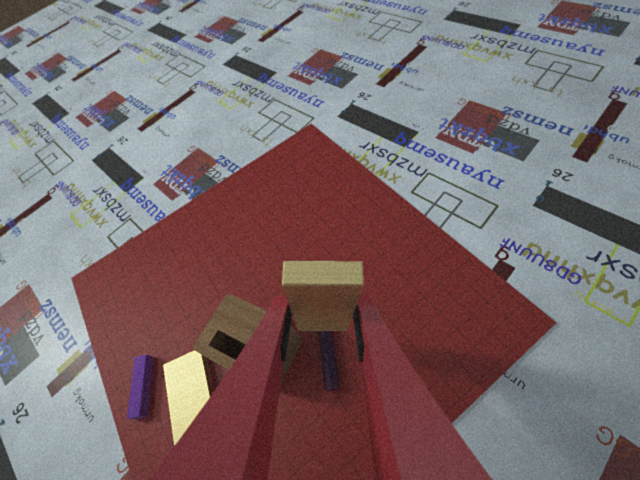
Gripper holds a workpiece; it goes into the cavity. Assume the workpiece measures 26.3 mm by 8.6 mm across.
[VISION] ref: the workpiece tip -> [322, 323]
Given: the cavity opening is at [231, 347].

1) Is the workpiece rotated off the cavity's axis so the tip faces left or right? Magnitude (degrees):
Left, 10°
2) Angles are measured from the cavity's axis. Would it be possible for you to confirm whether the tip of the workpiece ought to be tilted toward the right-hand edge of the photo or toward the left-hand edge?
It ought to be tilted toward the right-hand edge.
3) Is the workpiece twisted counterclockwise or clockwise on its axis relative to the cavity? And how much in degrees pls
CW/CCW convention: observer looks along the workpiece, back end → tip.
Counterclockwise, 25°
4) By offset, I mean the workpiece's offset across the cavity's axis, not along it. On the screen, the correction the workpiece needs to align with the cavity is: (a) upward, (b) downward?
(b) downward
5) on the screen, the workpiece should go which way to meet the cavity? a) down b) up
a
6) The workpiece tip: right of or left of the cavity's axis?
Right
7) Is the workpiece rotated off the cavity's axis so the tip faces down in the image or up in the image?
Up
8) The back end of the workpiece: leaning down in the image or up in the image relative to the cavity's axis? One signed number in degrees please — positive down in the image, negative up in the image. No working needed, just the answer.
5
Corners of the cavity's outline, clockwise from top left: [217, 329], [255, 349], [246, 366], [208, 345]
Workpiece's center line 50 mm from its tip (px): [322, 298]
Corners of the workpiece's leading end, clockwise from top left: [299, 316], [345, 316], [345, 330], [299, 329]
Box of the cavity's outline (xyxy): [208, 329, 255, 366]
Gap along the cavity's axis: 7 mm
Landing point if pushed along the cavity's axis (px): [324, 326]
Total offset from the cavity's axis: 55 mm
